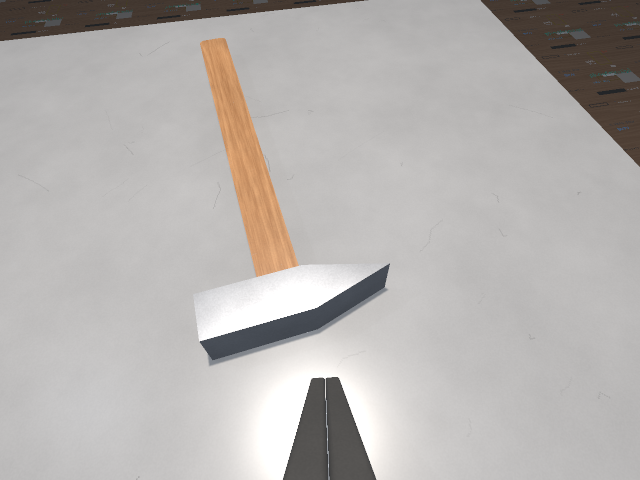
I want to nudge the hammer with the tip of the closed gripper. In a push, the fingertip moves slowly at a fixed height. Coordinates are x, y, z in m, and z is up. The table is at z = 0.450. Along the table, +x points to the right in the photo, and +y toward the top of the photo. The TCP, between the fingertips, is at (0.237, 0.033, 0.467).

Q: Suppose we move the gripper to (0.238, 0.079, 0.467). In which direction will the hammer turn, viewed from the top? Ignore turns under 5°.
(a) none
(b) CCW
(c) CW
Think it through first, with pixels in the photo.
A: The push goes from (325, 386) to (326, 285).
In the photo, it goes mostly up.
The center of mass is at (272, 273). Projected to the push's height, it's at (270, 267).
The push's line passes right of the center of mass.
Pushing up, right of the center of mass, turns it counterclockwise.
Answer: b

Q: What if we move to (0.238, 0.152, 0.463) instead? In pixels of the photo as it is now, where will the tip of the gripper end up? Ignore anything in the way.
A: (327, 178)

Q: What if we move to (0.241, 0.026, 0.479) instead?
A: (336, 396)
